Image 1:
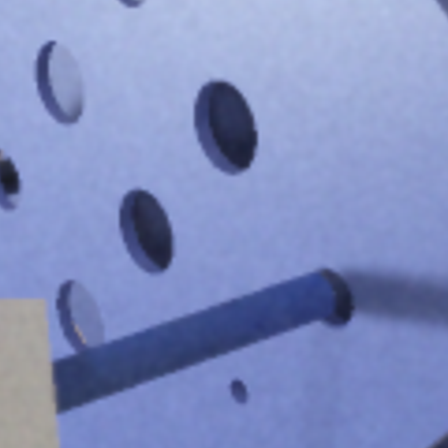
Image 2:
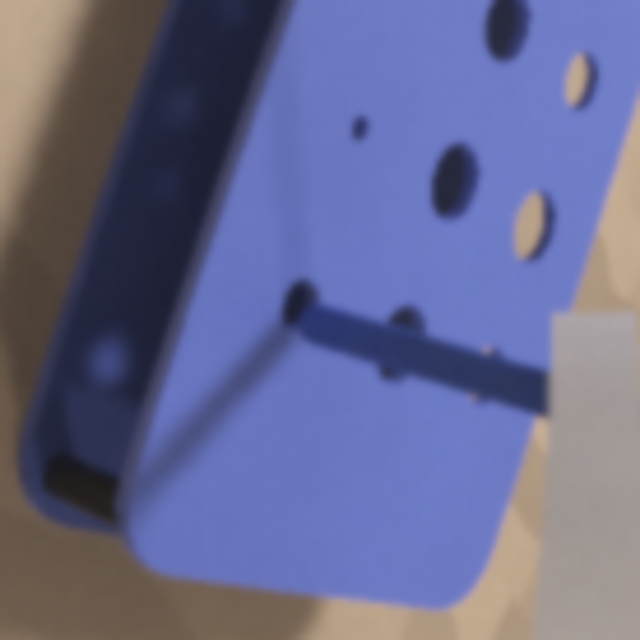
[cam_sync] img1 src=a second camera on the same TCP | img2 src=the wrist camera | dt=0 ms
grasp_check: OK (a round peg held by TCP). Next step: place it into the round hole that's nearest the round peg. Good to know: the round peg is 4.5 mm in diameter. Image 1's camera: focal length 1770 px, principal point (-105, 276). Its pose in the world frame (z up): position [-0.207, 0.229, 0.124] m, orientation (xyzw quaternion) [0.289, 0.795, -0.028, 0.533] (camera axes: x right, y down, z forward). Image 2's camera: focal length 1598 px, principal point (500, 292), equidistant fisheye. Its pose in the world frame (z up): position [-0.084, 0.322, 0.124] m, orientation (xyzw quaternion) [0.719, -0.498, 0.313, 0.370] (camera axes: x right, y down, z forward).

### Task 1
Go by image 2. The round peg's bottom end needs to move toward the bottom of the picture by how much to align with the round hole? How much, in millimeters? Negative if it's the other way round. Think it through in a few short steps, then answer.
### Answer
Leading end at (312, 322), round hole at (300, 306)
Gap along the axis ≈ 1.9 mm
Pushed straight in, it lands at (298, 318)
Its miss has a component of 12.3 px toward the bottom of the picture
Scale that way ≈ 9.42 px/mm
Offset = 12.3 / 9.42 = 1.3 mm
Answer: -1.3
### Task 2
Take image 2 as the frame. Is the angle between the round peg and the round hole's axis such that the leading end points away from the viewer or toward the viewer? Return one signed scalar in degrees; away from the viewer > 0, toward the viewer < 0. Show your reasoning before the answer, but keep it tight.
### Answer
If it were straight, the round peg would be seen about 52° from end-on
It's seen about 52° from end-on
Its rear end leans 52 - 52 = 0°
Answer: 0
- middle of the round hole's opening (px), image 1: (330, 298)
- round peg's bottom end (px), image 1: (319, 294)
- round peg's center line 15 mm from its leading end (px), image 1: (191, 339)
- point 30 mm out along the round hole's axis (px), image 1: (68, 392)
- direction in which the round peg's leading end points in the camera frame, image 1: [0.86, -0.26, 0.43]
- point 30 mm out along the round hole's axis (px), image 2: (536, 376)
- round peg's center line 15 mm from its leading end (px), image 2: (425, 357)
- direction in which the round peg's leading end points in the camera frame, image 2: [-0.82, -0.22, 0.53]
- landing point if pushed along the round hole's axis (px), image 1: (335, 289)
